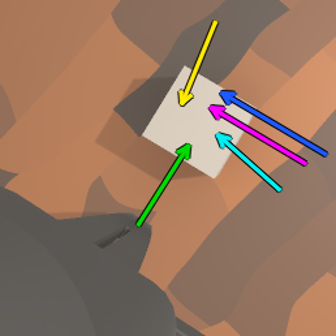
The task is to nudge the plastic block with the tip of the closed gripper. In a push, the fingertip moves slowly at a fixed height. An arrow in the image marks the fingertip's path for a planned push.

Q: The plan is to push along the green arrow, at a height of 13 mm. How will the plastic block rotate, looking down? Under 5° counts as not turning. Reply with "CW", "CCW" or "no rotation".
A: no rotation
